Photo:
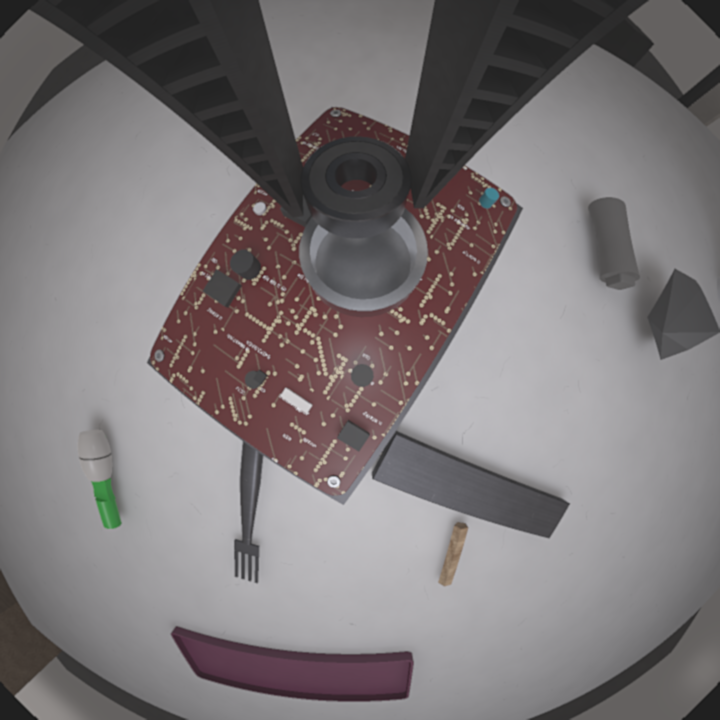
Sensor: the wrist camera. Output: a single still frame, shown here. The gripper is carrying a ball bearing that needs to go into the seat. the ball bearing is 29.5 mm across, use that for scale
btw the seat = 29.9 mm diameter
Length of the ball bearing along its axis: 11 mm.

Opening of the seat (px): [363, 247]
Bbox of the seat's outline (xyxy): [310, 202, 416, 299]
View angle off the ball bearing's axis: 32.0°
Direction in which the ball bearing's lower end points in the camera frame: [0.00, 0.01, 1.00]

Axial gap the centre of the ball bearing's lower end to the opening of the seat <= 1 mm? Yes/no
Yes
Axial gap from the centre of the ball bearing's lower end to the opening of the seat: 0.2 mm
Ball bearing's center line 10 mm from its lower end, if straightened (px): [356, 175]
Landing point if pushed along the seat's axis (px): [356, 195]
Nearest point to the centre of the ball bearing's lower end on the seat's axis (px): [363, 247]

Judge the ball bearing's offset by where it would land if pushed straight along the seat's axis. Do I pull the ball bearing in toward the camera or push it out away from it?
Pull it in toward the camera, 17.5 mm.

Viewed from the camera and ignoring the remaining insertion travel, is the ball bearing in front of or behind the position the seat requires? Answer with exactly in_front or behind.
behind
